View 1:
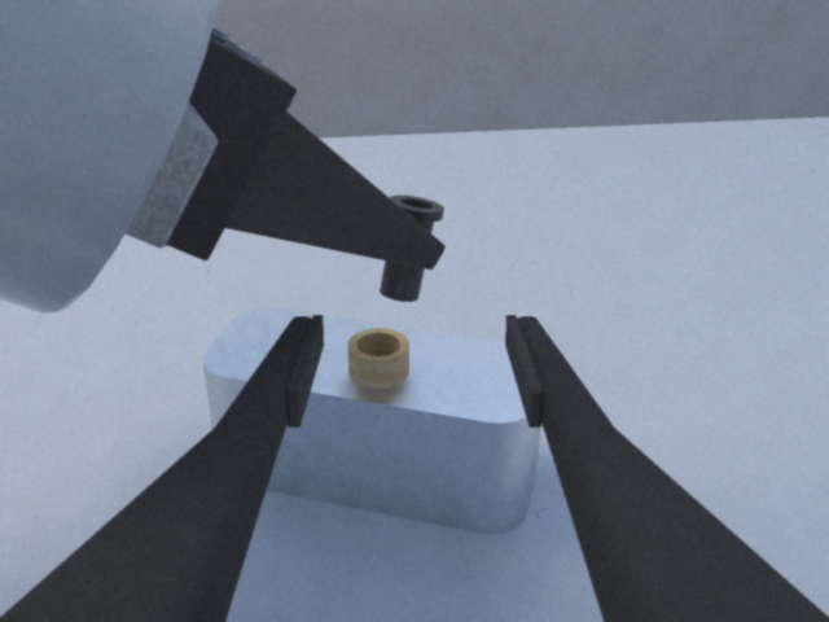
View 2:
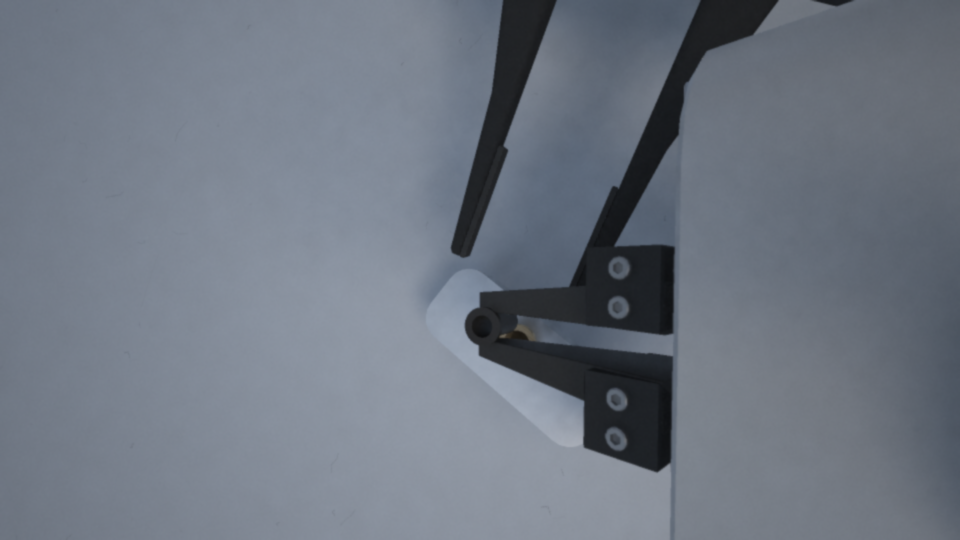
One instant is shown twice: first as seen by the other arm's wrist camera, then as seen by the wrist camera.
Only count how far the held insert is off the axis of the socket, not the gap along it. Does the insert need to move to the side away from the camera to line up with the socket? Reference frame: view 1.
Yes
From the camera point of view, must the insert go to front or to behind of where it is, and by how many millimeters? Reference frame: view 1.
To behind, 8 mm
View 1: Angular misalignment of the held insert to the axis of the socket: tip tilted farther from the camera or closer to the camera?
closer
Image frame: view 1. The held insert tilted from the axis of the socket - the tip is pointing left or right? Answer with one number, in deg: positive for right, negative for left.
-11
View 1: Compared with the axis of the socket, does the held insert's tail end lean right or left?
right
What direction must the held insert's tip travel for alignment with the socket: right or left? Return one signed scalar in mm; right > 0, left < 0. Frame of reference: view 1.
-5
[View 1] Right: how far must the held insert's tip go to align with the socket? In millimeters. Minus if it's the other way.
-5
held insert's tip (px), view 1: [399, 294]
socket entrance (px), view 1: [378, 344]
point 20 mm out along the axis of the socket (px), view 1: [377, 268]
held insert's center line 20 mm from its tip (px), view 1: [416, 206]
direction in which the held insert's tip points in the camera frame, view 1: [-0.19, 0.91, 0.38]
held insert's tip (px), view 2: [506, 320]
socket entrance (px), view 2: [516, 343]
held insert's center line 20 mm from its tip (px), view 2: [482, 326]
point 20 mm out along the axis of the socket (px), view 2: [509, 348]
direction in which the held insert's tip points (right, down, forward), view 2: [0.41, 0.00, 0.91]
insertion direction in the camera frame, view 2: [0.20, 0.07, 0.98]
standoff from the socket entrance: 18 mm
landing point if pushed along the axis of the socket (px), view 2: [512, 319]
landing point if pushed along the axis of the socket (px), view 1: [399, 363]
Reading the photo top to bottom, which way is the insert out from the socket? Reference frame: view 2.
Toward the top
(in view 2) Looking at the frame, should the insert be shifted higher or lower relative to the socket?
Lower
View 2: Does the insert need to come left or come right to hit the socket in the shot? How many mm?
Right, 1 mm
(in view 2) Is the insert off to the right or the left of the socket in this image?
The left
